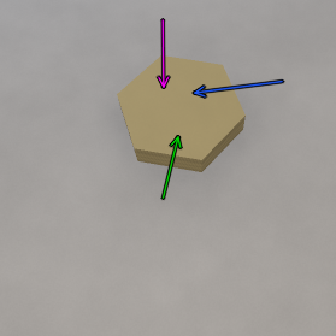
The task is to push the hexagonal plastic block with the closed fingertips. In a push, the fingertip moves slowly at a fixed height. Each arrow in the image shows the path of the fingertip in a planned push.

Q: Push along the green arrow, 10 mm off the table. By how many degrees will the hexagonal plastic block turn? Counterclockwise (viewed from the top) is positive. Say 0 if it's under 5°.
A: 0
